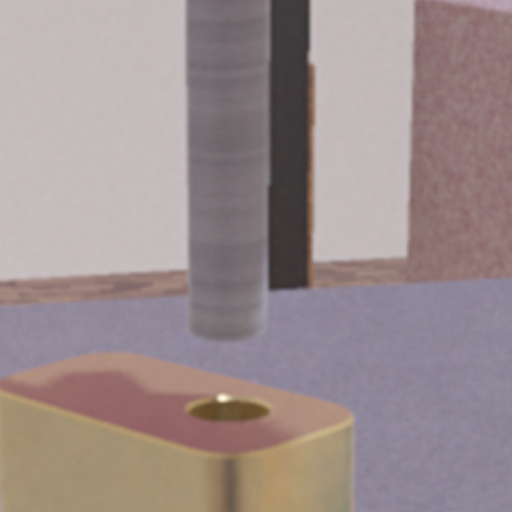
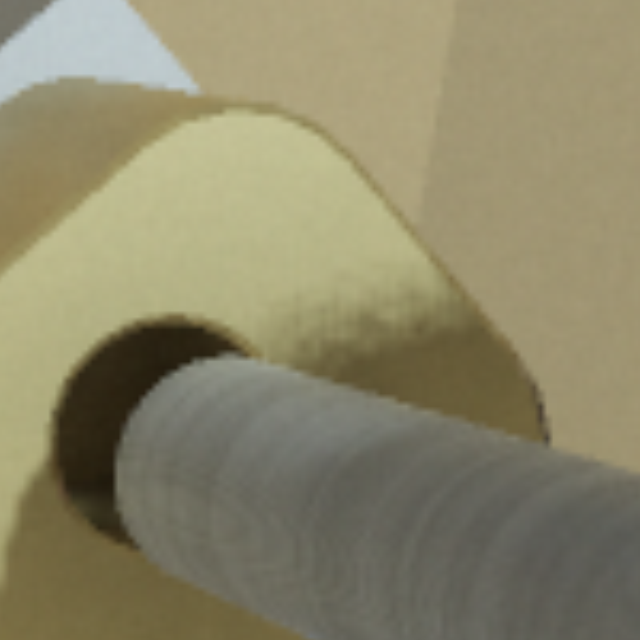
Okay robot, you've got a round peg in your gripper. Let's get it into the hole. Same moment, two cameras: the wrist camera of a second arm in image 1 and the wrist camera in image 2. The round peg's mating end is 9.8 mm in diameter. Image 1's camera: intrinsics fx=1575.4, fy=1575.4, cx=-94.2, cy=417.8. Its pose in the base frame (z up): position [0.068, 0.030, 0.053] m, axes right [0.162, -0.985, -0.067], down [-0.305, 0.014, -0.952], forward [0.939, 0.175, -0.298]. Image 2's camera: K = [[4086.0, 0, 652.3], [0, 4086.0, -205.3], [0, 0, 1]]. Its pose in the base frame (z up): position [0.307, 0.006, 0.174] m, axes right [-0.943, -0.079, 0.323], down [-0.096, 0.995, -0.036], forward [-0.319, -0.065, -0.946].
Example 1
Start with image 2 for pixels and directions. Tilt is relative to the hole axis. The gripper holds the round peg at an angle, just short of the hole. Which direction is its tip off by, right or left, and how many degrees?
Left, 6 degrees
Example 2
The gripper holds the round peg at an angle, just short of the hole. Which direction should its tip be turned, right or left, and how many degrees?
Right, 6 degrees
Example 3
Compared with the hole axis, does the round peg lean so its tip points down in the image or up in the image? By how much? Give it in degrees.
0°
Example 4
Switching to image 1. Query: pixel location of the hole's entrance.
(228, 408)
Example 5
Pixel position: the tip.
(227, 327)
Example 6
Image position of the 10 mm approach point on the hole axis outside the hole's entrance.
(228, 334)
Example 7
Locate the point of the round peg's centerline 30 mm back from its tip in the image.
(227, 92)
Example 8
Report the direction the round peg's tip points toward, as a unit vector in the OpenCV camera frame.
[0.08, 0.92, 0.39]
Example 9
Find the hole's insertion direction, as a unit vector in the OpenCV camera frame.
[0.07, 0.95, 0.30]
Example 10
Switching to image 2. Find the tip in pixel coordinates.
(225, 470)
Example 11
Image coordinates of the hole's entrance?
(171, 439)
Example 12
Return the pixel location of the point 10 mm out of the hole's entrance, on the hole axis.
(220, 465)
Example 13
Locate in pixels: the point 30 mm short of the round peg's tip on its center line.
(496, 573)
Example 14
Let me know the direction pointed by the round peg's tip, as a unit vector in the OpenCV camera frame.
[-0.42, 0.03, 0.91]
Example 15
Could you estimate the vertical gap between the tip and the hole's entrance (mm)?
10.8 mm
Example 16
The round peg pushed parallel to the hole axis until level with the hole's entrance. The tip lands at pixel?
(171, 442)
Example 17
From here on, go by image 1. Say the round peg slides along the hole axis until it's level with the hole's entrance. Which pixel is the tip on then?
(227, 408)
